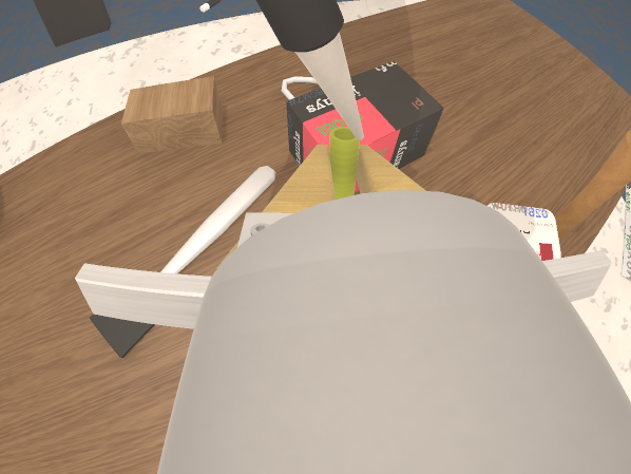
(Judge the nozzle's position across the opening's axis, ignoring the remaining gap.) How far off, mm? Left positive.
-3.6 mm
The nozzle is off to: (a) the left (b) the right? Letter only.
b
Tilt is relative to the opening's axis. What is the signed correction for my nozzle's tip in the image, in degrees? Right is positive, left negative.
-20°
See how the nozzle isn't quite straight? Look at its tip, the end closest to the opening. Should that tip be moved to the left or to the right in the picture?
Left
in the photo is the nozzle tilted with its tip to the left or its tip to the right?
right
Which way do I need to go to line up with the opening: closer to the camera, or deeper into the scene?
Deeper into the scene.
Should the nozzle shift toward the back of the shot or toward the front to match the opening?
Toward the back
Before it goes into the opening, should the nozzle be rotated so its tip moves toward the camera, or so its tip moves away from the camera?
It should be rotated so its tip moves toward the camera.
